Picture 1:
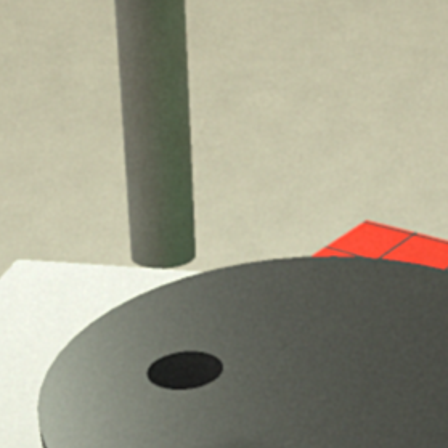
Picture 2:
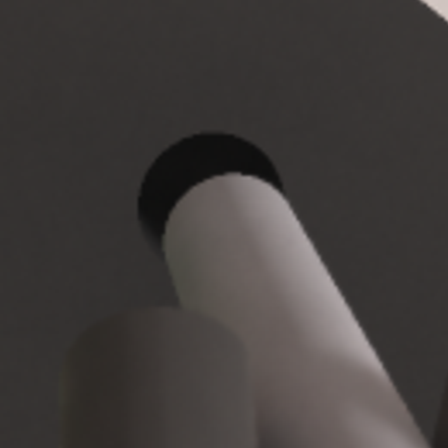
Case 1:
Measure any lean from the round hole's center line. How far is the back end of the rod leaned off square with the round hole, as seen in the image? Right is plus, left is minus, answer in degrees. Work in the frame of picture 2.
3°
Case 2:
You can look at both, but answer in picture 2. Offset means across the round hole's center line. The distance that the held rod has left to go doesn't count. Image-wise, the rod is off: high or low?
High
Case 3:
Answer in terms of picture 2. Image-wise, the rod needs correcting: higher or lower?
Lower
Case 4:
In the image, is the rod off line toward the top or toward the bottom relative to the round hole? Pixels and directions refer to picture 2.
Toward the top
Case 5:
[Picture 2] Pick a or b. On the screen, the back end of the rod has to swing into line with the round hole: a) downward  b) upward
b
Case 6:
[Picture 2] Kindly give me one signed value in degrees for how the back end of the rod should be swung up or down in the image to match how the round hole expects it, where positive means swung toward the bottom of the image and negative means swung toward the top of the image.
-3°
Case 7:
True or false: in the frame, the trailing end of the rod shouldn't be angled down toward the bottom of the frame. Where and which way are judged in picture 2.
True
